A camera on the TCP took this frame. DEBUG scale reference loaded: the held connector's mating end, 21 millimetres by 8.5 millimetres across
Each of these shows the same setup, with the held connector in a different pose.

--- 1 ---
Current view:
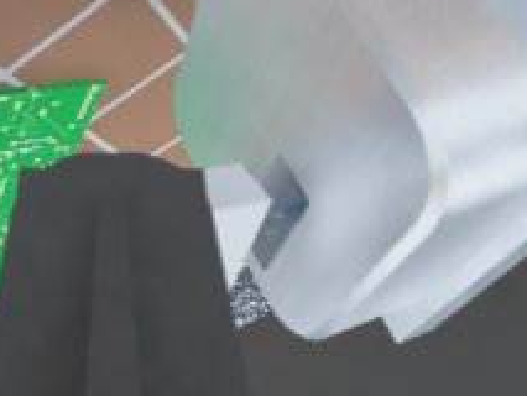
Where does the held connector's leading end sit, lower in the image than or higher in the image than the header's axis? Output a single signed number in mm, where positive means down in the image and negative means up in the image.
+0.7

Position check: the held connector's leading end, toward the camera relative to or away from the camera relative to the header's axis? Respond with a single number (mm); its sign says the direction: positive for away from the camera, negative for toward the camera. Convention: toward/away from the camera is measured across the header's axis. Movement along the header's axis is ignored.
+2.1

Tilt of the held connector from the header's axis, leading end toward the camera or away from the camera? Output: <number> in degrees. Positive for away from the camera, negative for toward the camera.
+10.7

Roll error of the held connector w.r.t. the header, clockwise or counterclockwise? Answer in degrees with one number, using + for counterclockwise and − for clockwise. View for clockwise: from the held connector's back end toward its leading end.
+13.6

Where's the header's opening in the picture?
[271, 216]

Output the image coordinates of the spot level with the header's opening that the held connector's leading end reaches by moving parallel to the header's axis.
[266, 222]

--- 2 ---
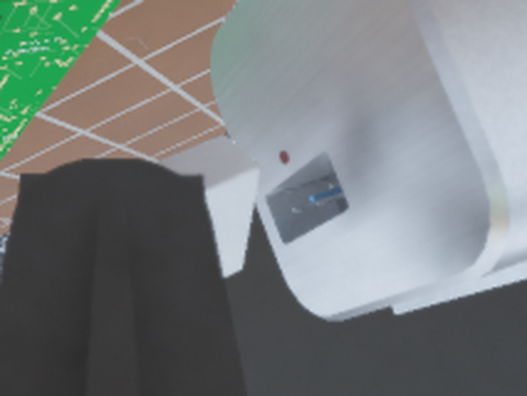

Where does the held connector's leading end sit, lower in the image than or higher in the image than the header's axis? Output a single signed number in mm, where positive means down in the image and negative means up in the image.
-2.7

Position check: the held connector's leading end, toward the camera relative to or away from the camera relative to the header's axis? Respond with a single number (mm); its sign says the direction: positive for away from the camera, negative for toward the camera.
+0.3

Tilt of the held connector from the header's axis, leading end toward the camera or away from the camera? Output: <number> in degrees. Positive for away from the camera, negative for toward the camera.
+5.0

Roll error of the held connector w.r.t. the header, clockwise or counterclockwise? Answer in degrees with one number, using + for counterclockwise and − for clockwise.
+31.8

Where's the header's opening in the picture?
[303, 201]

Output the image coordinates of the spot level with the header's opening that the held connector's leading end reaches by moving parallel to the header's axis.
[296, 184]

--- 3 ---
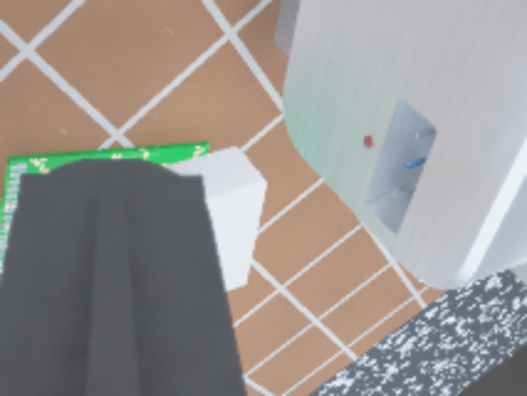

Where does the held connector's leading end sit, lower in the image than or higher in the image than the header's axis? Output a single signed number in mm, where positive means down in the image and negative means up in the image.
0.0

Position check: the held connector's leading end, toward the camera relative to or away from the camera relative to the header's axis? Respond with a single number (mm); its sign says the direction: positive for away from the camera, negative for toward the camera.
0.0

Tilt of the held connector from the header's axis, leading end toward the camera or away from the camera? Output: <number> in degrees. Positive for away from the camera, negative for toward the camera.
0.0

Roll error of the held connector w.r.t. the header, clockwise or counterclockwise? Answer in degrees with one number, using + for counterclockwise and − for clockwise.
0.0

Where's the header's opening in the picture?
[397, 169]

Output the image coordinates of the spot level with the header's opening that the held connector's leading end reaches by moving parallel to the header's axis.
[397, 169]

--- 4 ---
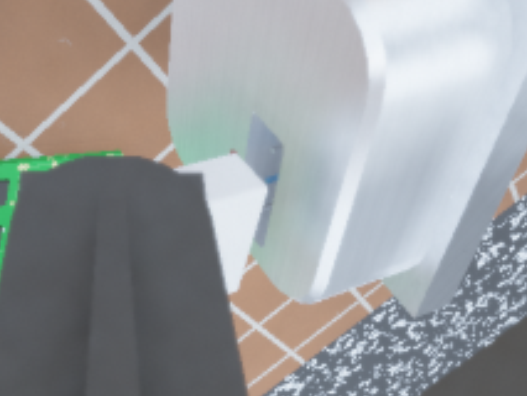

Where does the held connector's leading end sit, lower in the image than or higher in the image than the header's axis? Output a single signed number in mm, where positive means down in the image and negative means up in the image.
+5.0

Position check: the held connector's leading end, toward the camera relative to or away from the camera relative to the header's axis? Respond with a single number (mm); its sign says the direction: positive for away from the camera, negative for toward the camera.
-3.8

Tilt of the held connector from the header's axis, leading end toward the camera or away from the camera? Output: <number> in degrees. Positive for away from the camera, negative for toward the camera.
+6.0

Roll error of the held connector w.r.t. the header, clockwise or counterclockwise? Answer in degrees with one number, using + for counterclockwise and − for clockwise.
0.0

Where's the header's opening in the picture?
[258, 183]

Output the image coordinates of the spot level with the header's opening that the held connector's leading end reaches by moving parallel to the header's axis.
[279, 211]
